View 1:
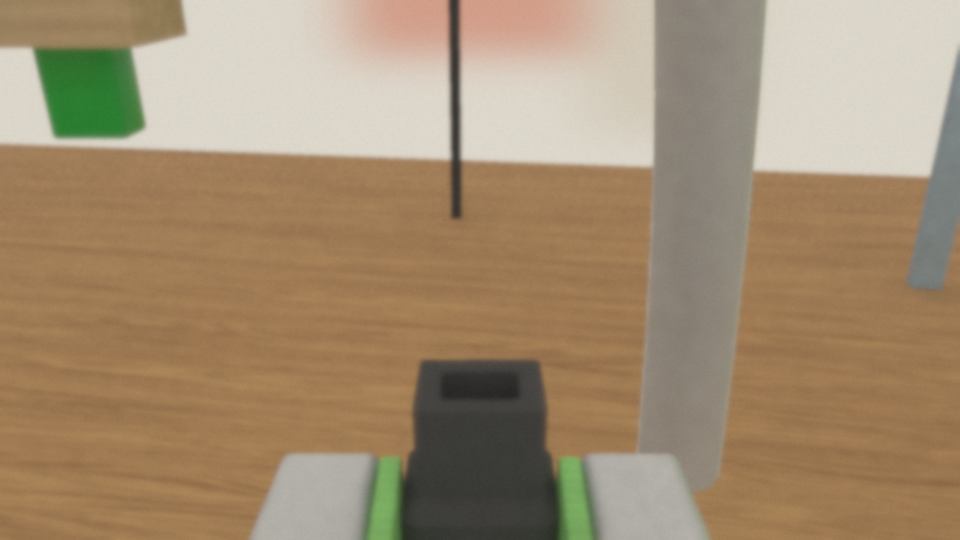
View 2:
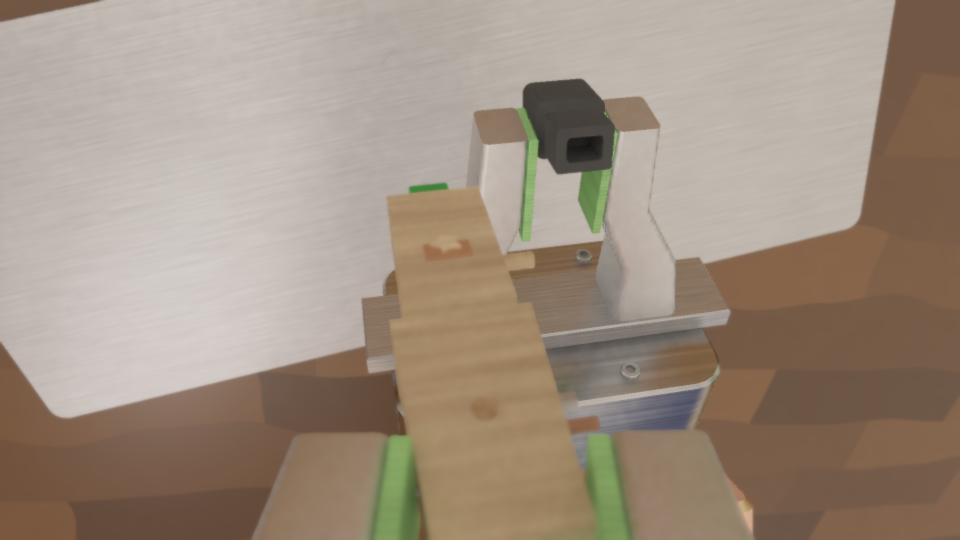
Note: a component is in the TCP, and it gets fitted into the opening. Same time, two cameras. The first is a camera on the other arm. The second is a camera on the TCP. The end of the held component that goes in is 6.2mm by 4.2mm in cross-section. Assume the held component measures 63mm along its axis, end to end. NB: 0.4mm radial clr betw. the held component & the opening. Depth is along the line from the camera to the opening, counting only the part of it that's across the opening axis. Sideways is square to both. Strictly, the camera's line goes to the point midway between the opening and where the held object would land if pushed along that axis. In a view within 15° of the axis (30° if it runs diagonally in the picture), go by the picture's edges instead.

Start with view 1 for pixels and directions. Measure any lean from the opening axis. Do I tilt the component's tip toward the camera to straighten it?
Yes.

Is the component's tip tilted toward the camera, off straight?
No.

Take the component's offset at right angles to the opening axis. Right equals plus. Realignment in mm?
29.8 mm

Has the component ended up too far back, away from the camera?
Yes

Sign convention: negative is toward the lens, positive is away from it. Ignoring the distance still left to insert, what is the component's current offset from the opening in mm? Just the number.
13.3
